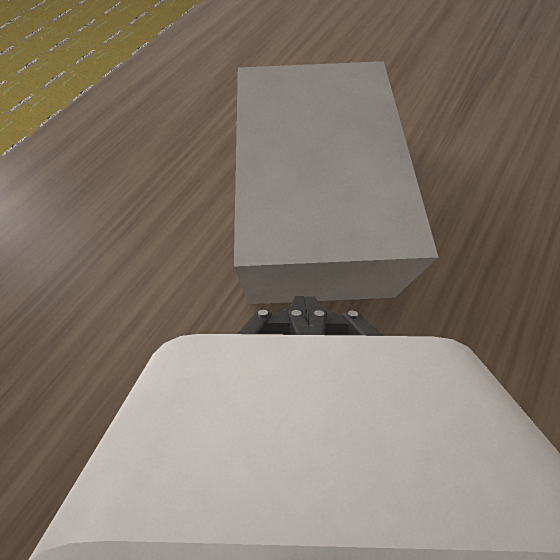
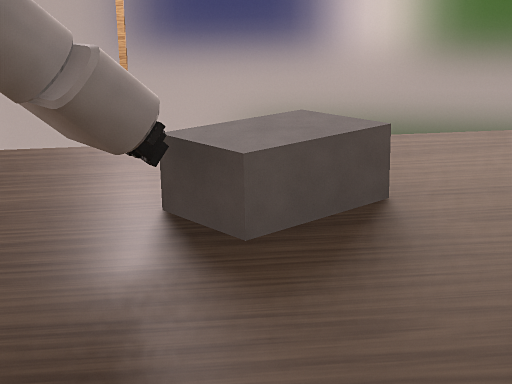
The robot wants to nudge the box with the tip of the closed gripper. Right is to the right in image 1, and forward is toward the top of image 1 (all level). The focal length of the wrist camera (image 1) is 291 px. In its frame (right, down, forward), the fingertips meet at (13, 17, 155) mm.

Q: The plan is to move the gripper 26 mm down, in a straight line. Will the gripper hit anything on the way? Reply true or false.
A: false

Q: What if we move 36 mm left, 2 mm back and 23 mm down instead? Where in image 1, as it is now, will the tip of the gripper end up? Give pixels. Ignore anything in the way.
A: (241, 326)

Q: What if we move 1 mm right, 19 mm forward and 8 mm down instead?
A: (303, 283)

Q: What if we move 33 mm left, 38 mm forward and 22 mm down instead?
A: (249, 265)

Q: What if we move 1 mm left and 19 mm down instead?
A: (300, 320)
